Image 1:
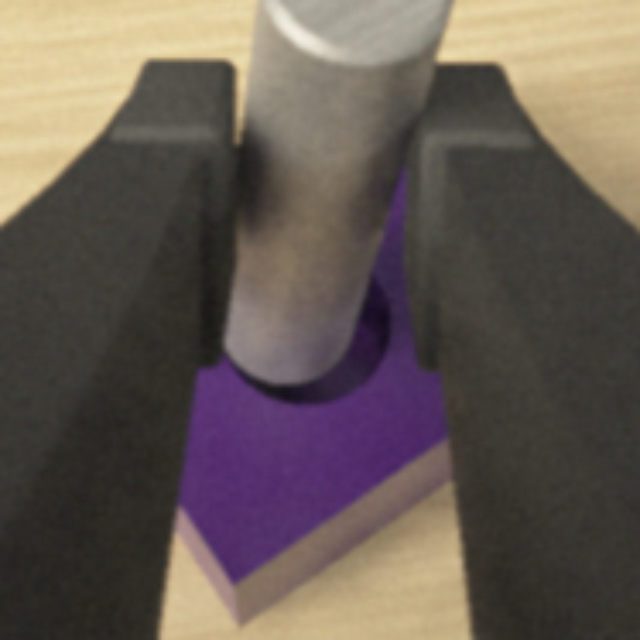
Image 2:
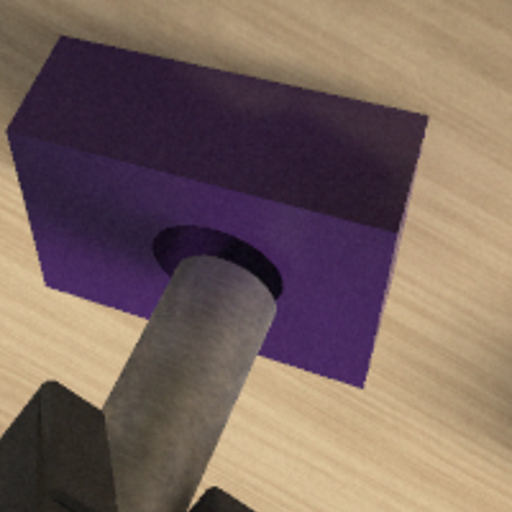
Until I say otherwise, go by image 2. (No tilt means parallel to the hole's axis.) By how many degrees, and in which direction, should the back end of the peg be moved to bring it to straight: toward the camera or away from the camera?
2°, away from the camera
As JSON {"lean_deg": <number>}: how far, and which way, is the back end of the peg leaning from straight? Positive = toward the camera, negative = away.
{"lean_deg": 2}
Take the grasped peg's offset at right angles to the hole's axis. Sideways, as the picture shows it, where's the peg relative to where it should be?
Too far right
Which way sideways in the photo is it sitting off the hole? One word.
right
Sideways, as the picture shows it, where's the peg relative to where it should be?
Too far right
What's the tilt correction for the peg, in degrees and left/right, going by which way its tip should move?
5° left
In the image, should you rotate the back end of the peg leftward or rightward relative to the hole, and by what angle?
Rightward, 5°
